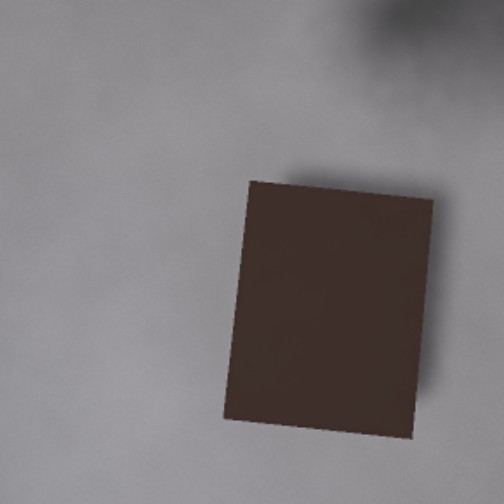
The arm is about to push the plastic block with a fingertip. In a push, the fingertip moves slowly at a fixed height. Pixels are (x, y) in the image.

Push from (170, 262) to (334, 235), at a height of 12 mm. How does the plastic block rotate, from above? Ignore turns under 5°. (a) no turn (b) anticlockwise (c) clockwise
c
